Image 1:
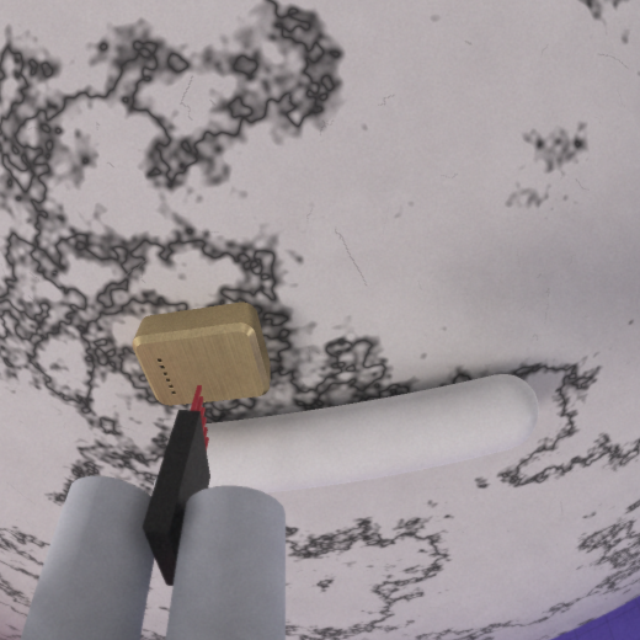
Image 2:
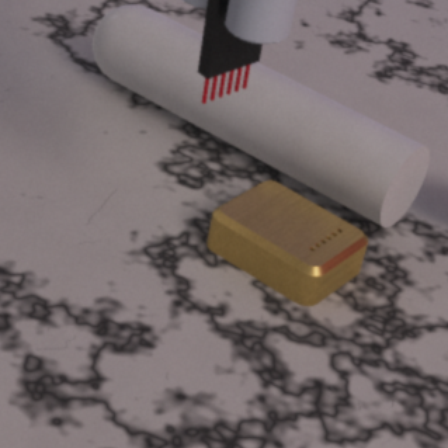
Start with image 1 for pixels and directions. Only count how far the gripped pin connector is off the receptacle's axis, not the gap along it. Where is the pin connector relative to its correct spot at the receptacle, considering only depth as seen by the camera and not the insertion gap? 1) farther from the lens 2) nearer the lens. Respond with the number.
2
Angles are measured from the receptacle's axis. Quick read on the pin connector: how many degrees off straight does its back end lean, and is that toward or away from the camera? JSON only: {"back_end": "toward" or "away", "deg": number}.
{"back_end": "toward", "deg": 3}
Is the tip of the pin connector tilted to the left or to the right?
The tip is tilted to the right.
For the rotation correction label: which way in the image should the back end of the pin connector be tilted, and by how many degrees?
Right, 3°
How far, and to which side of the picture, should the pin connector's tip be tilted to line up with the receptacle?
3° to the left
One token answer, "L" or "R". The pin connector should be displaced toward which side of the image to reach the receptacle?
L
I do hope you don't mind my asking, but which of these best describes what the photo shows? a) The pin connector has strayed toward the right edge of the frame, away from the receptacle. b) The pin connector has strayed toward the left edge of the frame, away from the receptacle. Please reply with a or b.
a
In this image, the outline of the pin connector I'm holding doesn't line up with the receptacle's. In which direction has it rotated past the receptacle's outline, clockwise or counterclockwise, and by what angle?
Clockwise, 10°.
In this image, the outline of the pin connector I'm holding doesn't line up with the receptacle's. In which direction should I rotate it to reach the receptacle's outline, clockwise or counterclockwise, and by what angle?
Counterclockwise, 10°.
